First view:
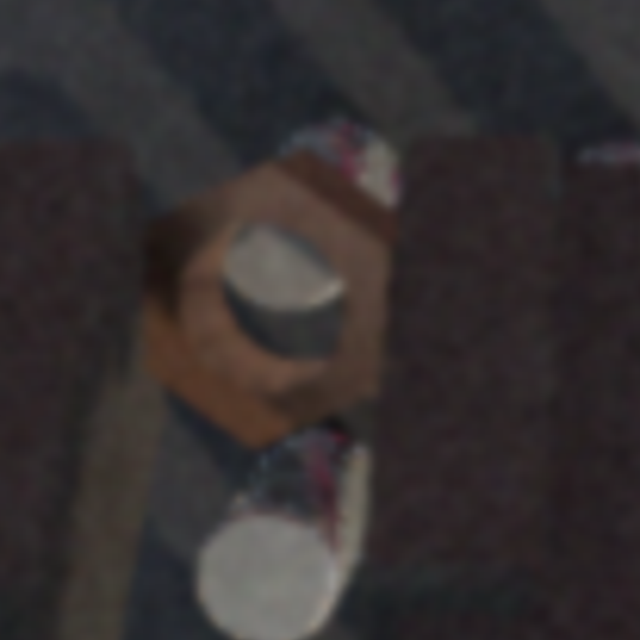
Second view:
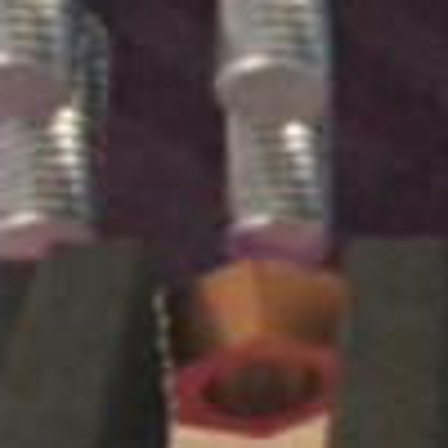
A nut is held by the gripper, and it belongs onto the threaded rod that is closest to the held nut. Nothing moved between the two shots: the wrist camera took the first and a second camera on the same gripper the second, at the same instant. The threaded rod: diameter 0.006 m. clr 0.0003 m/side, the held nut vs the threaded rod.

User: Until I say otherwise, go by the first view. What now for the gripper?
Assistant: Tilt the nut's back end 8° to the right, pivoting on its leading end. Shift the nut 1 mm to the left and 1 mm toward the top of the picture. Then push it straight on.

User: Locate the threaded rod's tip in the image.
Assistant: (286, 240)

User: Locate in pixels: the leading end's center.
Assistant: (300, 282)

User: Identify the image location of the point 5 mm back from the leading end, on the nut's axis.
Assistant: (262, 306)

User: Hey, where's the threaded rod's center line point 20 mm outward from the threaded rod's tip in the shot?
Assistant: (195, 338)

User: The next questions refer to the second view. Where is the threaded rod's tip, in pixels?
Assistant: (277, 246)

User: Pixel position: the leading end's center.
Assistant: (251, 309)

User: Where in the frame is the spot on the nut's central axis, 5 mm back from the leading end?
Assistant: (262, 388)

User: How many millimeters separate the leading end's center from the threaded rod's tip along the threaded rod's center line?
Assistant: 5 mm

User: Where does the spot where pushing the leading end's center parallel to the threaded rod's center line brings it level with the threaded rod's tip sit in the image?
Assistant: (253, 239)

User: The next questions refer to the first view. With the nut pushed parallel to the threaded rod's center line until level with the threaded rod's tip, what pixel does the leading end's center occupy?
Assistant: (317, 261)
